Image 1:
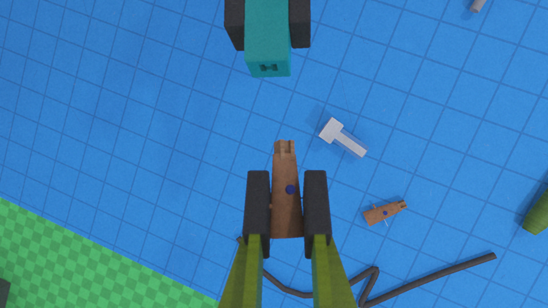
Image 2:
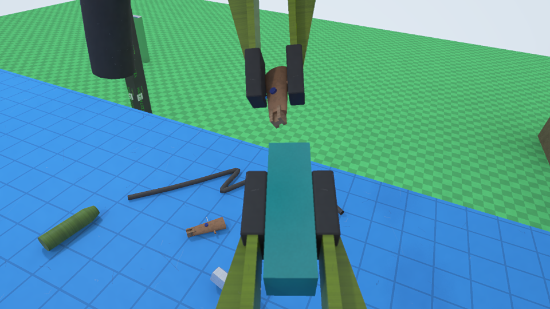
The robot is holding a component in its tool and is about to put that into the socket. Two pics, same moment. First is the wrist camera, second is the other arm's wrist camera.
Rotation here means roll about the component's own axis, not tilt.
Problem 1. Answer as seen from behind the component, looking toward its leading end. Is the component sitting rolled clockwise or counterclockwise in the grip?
clockwise
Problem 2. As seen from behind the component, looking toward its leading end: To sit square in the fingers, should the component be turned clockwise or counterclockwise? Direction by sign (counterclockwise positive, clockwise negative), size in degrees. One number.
26
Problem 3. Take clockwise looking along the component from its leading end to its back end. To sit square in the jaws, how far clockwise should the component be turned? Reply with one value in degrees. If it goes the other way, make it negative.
26
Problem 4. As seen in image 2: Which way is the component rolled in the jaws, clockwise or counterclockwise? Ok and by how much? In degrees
counterclockwise, 26°
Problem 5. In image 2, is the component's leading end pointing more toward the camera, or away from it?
toward
